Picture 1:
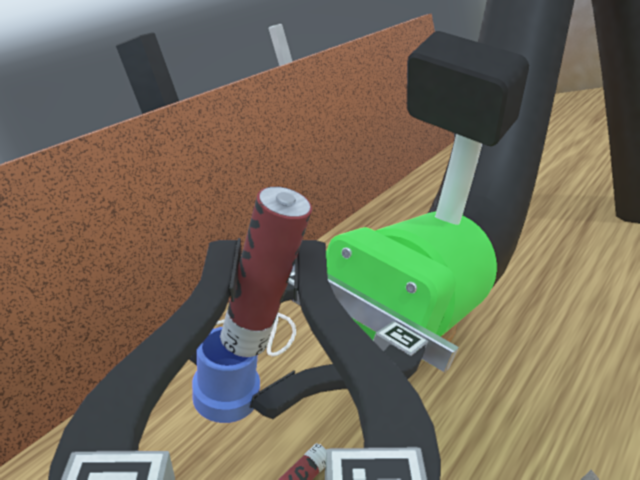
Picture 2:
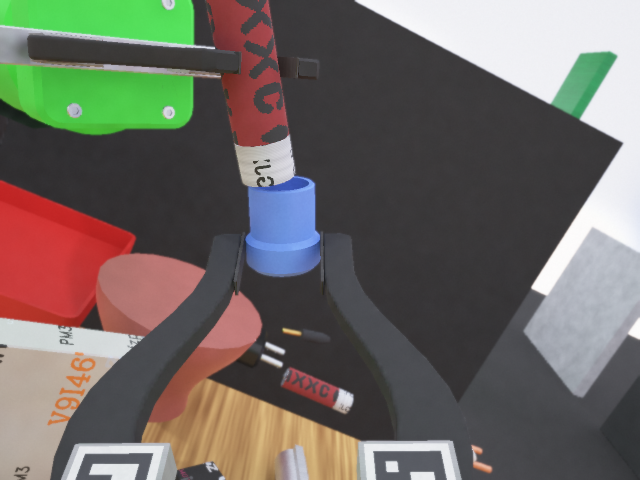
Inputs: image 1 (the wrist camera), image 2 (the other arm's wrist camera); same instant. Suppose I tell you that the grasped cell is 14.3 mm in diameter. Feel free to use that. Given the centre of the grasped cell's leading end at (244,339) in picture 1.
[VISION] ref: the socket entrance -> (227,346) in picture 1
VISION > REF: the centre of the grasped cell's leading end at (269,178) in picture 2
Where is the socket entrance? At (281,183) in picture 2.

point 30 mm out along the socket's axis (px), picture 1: (230,267)
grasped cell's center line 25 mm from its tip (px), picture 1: (262,276)
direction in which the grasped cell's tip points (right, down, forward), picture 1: [-0.28, 0.79, 0.55]
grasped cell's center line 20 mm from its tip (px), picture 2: (255,103)
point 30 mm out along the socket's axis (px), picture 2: (278,68)
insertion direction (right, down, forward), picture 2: [0.00, 0.93, 0.36]
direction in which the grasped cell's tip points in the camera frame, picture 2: [0.13, 0.88, 0.45]
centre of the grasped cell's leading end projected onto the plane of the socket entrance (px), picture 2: (269,186)
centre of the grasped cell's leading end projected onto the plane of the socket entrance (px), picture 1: (243,345)
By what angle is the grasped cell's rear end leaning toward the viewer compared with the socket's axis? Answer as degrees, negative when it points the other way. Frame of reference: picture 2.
+5
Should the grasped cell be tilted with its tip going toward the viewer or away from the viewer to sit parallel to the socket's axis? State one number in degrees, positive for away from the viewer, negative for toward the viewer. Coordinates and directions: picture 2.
-5
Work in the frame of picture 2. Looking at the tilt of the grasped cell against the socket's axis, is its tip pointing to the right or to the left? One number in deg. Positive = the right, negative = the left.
+8
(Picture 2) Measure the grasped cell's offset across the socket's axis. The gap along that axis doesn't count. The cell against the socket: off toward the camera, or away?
toward the camera
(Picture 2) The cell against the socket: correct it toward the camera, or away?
away
